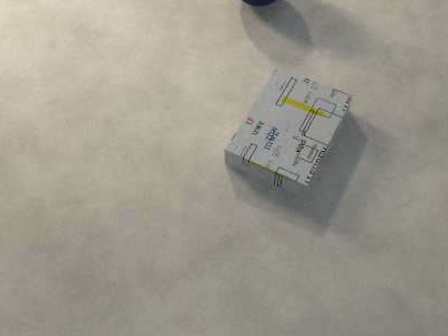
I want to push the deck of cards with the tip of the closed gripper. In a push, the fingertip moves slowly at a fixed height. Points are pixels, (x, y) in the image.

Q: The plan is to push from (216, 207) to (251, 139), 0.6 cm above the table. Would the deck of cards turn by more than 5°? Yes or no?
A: Yes
